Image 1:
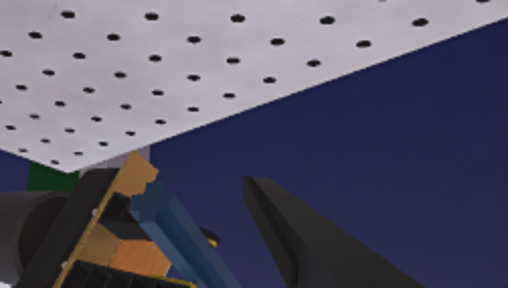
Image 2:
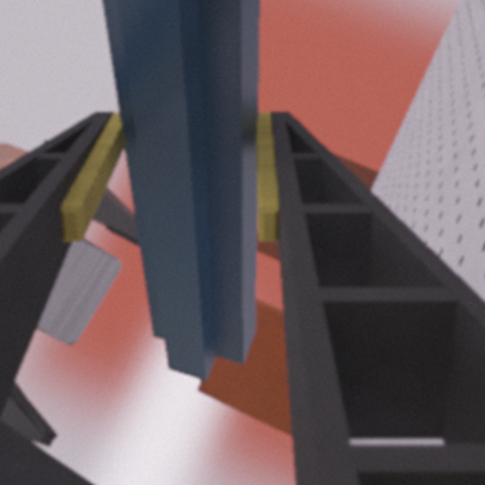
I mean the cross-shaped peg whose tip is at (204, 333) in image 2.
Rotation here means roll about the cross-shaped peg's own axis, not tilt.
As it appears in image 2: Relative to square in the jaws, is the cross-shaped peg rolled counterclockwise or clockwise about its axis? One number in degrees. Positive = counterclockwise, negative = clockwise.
-18
